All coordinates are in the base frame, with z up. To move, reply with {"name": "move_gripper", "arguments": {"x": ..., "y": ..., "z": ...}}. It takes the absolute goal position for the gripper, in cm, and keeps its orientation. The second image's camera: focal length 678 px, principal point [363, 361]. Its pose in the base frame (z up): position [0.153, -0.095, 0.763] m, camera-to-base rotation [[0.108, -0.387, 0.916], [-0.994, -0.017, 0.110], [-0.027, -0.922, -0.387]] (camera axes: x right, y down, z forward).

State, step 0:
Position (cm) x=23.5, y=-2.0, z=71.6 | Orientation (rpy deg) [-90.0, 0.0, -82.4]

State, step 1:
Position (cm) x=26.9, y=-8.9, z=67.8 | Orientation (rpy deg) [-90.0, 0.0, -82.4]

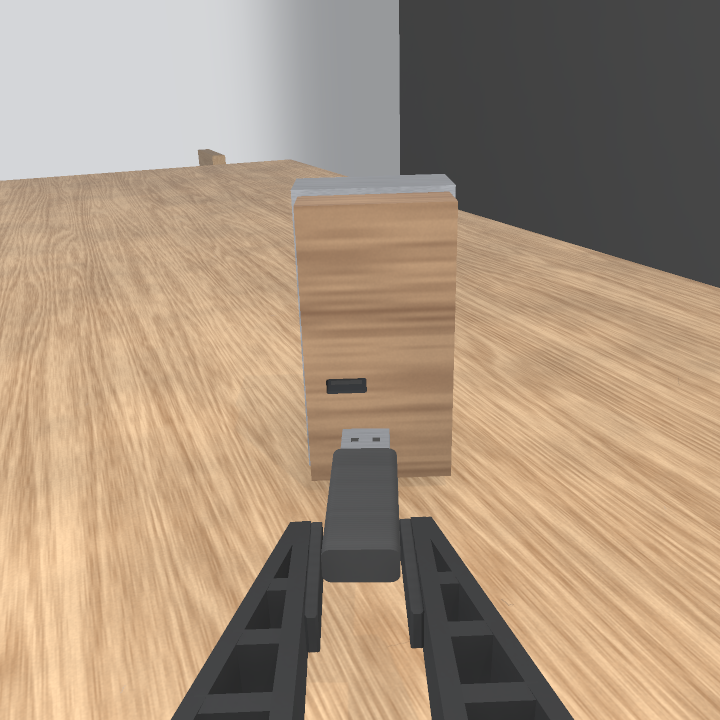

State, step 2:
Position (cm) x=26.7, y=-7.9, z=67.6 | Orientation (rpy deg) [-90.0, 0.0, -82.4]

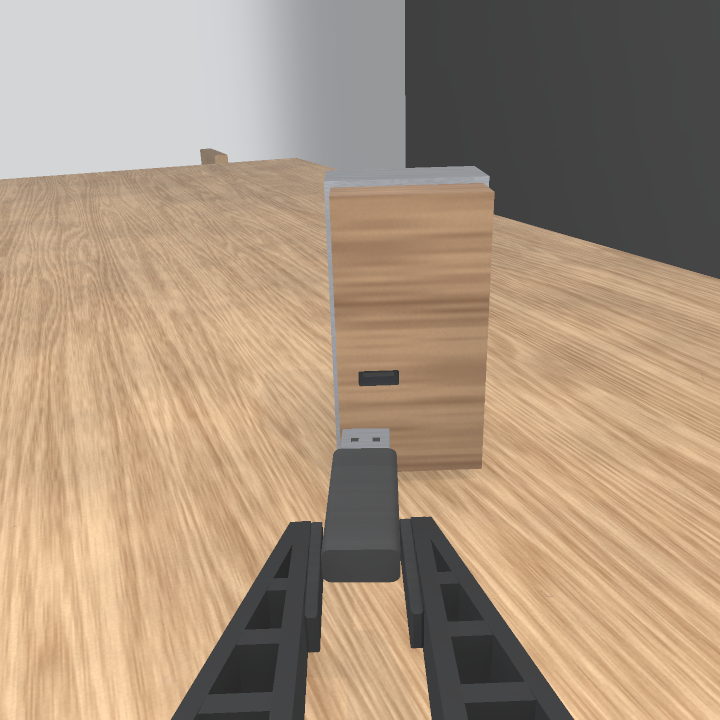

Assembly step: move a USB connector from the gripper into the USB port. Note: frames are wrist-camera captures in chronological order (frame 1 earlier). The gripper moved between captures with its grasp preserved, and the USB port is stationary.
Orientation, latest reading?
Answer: [-90.0, 0.0, -82.4]
